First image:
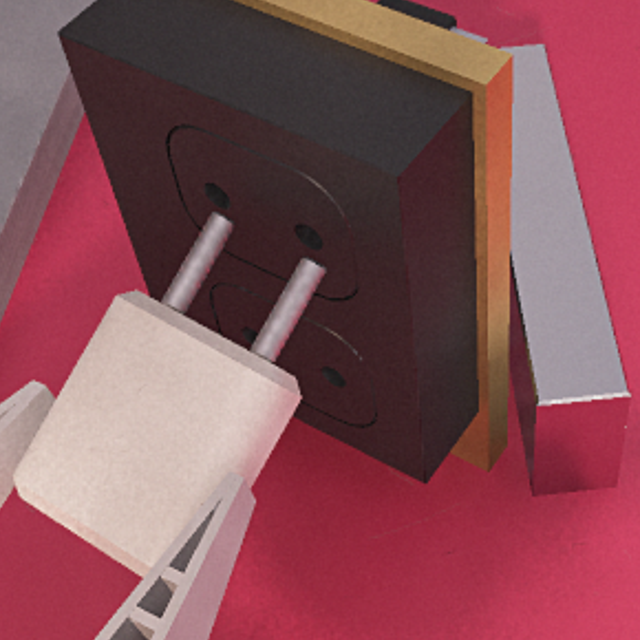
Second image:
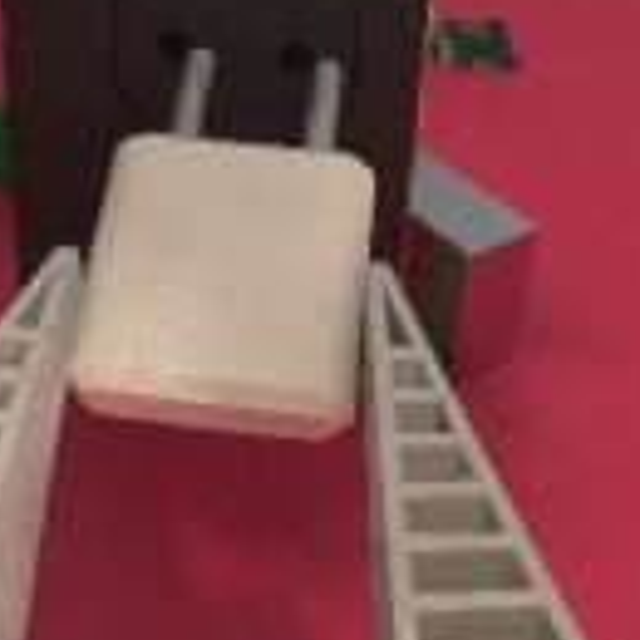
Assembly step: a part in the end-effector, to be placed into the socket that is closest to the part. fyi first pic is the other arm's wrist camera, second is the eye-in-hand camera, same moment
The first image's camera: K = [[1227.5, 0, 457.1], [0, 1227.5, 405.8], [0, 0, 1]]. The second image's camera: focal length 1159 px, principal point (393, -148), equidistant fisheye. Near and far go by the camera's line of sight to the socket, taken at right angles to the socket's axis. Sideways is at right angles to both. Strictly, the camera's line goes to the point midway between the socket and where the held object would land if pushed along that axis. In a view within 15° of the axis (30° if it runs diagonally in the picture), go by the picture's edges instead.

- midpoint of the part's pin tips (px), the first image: (269, 239)
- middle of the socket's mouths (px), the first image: (262, 216)
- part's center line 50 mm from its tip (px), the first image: (116, 508)
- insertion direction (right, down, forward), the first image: [0.52, -0.70, 0.49]
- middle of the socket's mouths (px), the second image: (233, 53)
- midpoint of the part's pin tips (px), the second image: (264, 61)
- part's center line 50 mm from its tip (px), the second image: (211, 372)
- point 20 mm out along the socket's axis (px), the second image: (217, 115)
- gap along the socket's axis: 4 mm
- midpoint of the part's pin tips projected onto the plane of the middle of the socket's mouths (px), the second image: (266, 49)
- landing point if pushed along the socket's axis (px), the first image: (285, 221)

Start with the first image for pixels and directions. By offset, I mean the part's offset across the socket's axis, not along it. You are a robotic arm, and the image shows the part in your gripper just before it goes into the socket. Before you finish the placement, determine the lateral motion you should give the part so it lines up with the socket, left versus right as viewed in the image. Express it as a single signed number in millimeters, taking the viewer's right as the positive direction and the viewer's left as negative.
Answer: -3 mm

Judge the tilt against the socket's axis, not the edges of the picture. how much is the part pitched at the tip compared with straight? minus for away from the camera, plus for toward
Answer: +23°

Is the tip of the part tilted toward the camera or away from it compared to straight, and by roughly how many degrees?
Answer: Toward the camera, 23°

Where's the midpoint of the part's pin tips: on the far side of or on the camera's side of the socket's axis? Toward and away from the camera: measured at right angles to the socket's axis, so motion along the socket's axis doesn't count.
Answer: camera's side

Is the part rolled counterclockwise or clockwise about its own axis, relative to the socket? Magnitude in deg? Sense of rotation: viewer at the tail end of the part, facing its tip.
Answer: counterclockwise, 1 deg

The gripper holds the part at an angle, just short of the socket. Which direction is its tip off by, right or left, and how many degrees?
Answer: Left, 13 degrees

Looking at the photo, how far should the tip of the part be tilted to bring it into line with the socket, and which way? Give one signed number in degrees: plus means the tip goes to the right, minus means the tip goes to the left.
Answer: 13°
